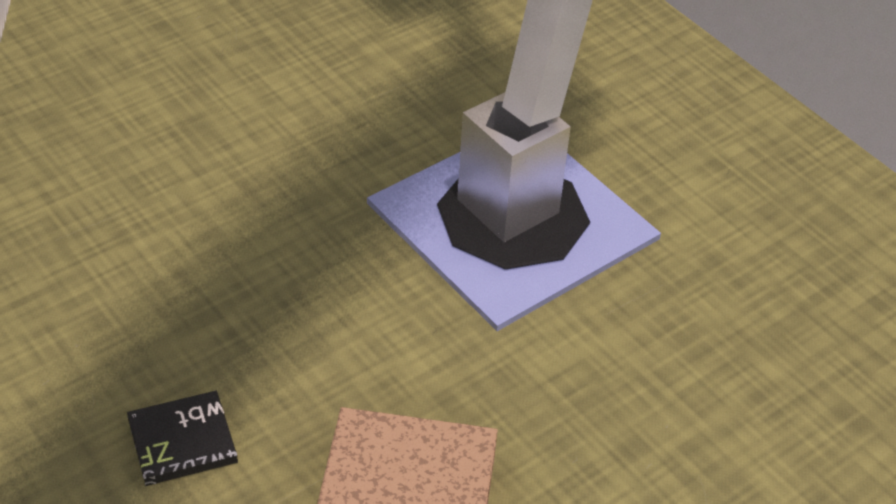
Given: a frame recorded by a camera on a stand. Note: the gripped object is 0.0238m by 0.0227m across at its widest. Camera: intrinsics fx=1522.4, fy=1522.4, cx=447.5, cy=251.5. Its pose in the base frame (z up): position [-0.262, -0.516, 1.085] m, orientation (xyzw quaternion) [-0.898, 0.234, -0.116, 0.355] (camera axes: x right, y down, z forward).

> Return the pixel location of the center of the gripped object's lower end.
[531, 104]
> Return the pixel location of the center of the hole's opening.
[516, 119]
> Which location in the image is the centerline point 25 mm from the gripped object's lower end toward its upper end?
[542, 61]
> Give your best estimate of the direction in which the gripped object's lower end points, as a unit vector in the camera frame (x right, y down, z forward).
[-0.14, 0.62, 0.78]
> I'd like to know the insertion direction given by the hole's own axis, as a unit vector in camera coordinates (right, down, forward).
[-0.04, 0.69, 0.72]
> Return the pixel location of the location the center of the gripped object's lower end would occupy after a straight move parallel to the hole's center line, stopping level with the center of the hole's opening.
[530, 113]
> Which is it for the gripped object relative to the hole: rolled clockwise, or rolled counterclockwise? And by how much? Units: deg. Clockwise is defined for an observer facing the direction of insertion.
6.6 degrees clockwise
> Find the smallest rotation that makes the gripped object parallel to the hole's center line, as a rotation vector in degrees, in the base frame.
[-7, -2, 0]
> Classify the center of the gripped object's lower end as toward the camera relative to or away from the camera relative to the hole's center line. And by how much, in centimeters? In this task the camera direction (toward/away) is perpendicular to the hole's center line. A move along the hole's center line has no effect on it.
0.44 cm away
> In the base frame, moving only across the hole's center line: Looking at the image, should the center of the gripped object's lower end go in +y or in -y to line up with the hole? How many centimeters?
0.03 cm -y
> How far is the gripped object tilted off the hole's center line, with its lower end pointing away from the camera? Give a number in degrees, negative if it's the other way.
4.7
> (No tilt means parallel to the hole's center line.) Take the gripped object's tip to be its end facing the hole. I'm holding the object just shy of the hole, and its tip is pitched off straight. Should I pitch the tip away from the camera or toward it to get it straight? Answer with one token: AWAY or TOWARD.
TOWARD
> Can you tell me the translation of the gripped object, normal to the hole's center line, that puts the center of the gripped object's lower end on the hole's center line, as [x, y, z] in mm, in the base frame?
[-6.9, -0.3, 0.0]
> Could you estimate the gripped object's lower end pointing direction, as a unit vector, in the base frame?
[-0.04, 0.13, -0.99]
